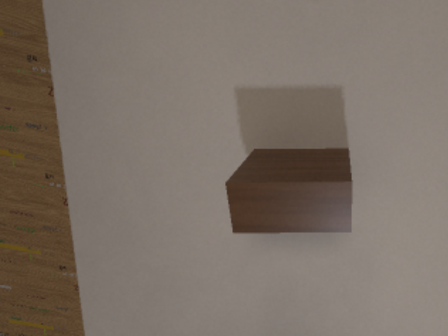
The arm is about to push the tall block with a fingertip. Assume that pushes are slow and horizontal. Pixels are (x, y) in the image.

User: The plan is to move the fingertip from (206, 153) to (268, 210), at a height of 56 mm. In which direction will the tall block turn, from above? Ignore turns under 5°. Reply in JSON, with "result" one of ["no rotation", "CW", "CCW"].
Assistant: {"result": "CCW"}
